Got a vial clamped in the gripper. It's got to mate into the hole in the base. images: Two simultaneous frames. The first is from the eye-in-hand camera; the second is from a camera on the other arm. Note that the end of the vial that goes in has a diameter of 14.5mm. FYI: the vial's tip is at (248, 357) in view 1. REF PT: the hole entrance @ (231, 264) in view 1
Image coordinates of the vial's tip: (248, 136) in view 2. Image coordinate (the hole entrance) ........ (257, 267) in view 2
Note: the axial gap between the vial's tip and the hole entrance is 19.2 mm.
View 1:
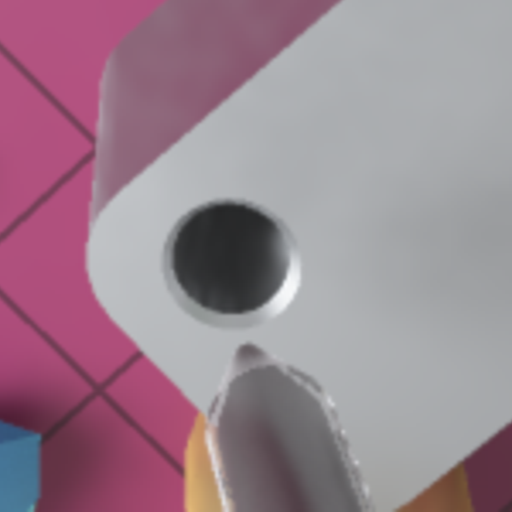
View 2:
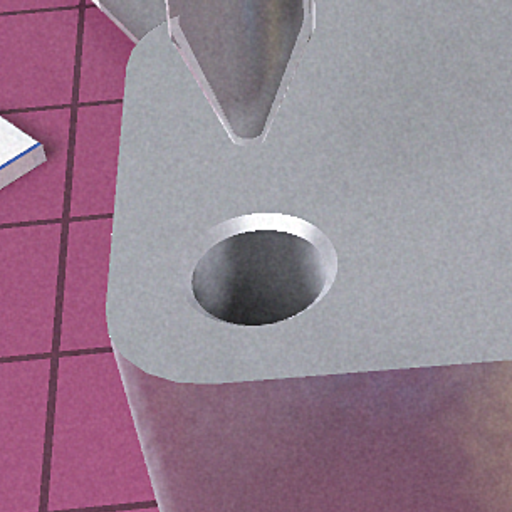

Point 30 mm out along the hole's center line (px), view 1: (247, 407)
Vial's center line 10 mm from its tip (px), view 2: (243, 53)
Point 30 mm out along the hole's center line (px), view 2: (222, 52)
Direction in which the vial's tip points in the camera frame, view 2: [-0.02, 0.72, 0.69]
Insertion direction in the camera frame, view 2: [0.04, 0.65, 0.76]
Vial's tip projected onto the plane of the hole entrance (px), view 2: (268, 267)
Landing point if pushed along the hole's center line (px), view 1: (237, 271)
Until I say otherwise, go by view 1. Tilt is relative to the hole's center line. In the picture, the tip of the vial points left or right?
left
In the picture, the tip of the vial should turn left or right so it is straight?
right
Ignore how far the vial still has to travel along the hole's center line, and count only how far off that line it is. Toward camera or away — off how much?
1.0 mm away from the camera.
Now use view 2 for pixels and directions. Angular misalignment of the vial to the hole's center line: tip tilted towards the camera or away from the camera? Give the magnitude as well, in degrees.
5° towards
